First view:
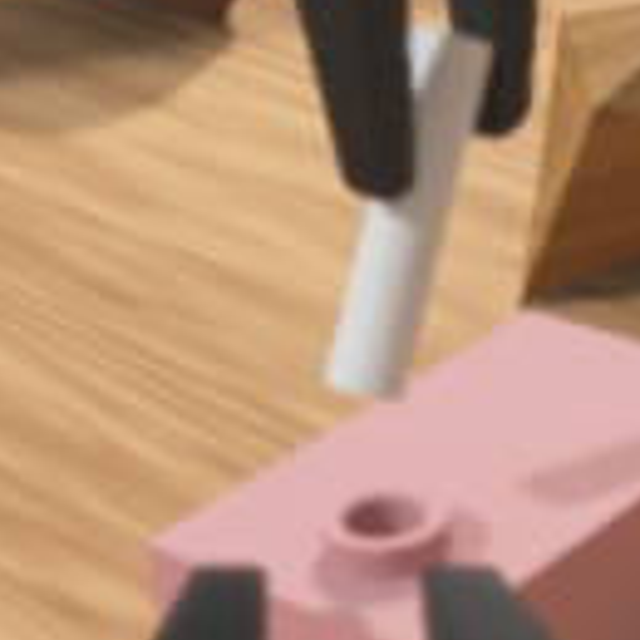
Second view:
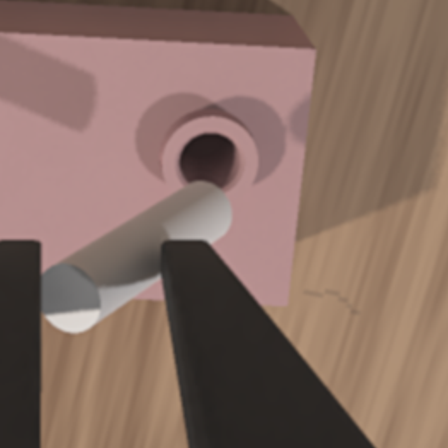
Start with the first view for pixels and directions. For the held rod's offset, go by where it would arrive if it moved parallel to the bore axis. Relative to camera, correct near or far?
Near
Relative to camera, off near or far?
Far
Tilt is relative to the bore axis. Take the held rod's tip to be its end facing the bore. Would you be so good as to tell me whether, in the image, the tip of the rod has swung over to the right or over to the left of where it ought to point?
It has swung 19.5° over to the left.
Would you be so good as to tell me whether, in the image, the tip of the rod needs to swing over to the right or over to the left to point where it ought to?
It needs to swing 19.5° over to the right.
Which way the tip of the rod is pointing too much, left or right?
It points too much to the left.
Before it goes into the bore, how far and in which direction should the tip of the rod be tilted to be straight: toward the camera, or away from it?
22.1° away from the camera
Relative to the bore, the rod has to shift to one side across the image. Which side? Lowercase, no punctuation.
right
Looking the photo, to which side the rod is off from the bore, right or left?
Left
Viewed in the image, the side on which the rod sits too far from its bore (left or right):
Left
